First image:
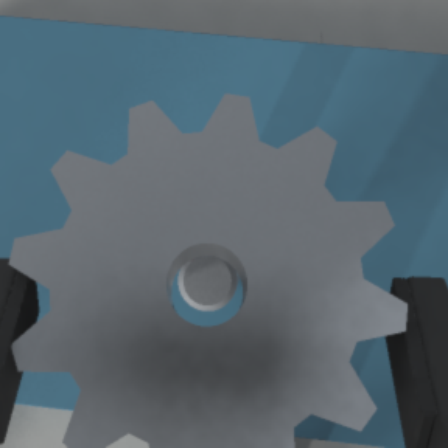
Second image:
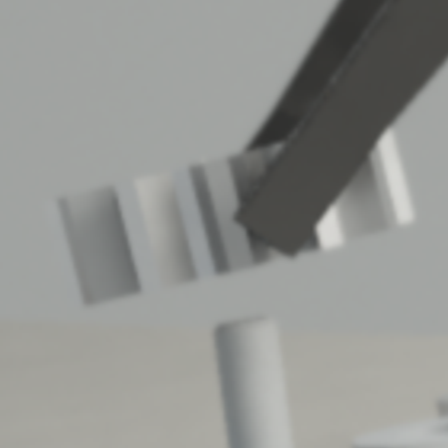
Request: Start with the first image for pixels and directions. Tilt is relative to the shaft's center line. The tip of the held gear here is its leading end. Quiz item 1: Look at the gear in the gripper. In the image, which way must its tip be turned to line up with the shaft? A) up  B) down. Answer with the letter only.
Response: A

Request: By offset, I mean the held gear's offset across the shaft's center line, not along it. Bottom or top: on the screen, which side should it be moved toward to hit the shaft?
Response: top

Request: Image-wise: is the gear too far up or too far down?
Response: Too far down

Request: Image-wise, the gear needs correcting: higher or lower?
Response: Higher

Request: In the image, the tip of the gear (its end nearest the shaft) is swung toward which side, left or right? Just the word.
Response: left
